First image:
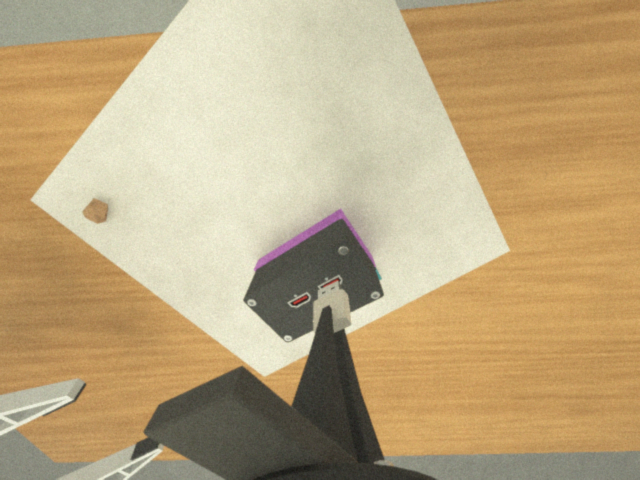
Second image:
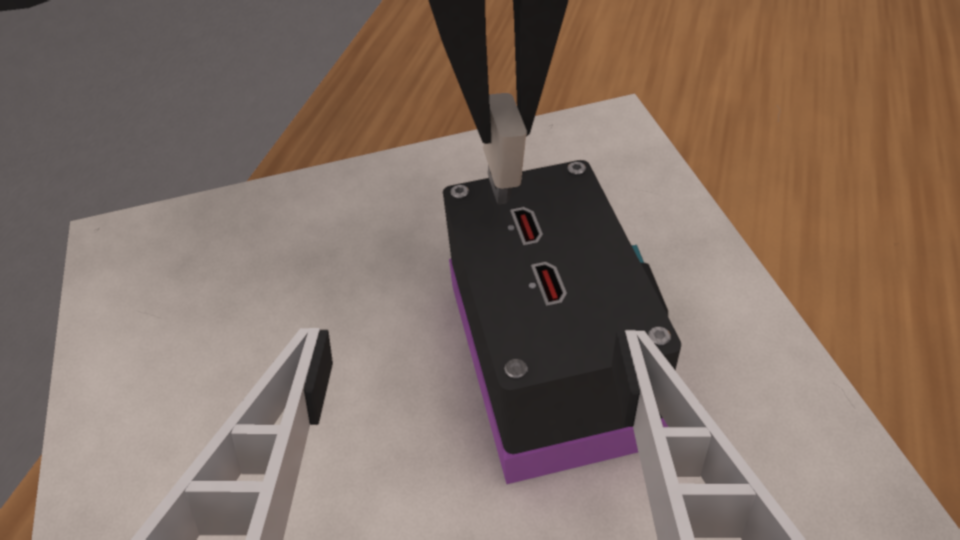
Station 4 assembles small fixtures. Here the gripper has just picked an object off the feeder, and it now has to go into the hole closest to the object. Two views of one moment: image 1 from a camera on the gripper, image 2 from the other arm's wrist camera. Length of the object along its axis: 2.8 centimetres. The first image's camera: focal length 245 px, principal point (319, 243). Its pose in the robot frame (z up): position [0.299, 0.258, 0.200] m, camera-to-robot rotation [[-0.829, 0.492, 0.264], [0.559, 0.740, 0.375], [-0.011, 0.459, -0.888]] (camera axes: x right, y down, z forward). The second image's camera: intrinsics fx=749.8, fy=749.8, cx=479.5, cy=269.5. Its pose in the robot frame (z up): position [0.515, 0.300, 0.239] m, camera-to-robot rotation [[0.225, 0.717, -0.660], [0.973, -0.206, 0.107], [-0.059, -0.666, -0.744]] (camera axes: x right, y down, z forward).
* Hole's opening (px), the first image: (331, 284)
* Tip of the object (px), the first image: (329, 287)
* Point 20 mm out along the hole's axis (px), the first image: (332, 304)
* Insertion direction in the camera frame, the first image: [0.01, -0.46, 0.89]
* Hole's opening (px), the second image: (527, 224)
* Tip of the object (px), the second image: (499, 188)
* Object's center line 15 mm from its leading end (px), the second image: (502, 151)
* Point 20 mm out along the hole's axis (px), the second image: (526, 177)
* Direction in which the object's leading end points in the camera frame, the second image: [-0.05, 0.65, 0.76]
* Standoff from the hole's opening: 14.6 mm
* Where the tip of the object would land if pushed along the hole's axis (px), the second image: (501, 222)
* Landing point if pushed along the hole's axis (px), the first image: (329, 273)
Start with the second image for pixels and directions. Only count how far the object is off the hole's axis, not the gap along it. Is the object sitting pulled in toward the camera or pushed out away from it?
Pushed out away from the camera, 1.7 mm.
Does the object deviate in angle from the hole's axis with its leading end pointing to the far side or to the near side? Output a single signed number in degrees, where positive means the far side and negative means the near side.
1
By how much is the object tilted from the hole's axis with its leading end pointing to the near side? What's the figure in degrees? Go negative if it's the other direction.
-1
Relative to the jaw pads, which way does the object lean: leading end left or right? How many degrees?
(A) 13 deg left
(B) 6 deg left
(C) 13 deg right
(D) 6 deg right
B
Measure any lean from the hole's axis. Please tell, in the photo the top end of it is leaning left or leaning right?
right
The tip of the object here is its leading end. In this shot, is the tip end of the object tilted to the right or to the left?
It's tilted to the left.
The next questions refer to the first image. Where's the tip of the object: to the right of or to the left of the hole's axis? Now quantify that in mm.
Left, 0.8 mm
